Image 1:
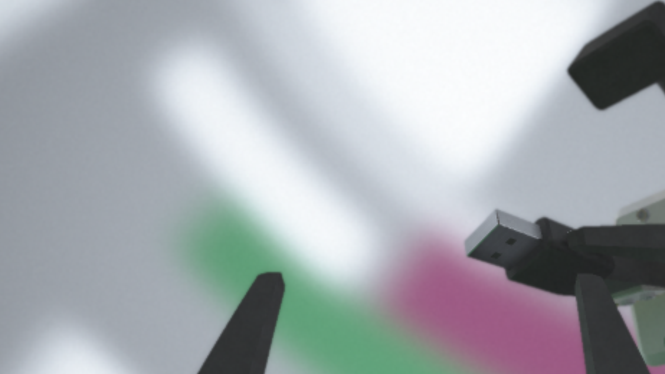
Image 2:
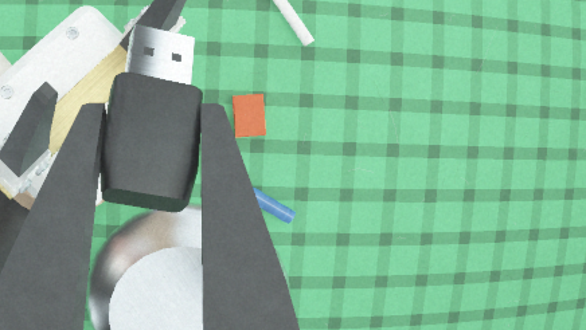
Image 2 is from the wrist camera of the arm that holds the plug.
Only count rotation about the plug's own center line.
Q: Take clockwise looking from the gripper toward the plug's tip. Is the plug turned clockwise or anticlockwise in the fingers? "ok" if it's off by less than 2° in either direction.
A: Clockwise
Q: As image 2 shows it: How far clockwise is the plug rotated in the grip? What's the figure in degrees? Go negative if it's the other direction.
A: 17
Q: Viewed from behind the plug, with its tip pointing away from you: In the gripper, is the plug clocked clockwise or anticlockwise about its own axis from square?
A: Clockwise
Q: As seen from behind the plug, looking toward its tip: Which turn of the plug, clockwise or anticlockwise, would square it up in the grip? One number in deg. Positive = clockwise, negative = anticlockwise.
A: -17
